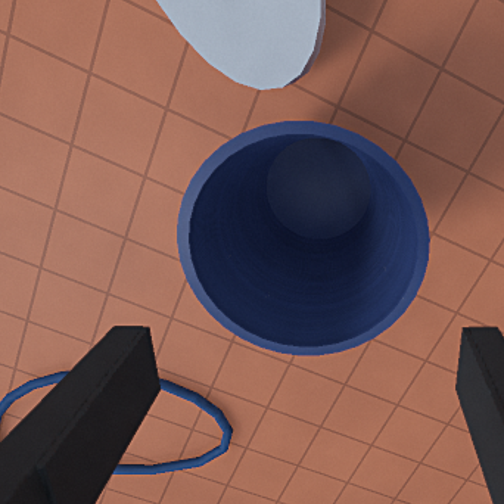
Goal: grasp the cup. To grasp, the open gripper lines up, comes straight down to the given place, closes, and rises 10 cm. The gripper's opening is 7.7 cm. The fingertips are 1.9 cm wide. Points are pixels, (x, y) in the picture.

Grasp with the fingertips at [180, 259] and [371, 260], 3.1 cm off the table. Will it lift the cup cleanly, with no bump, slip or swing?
No
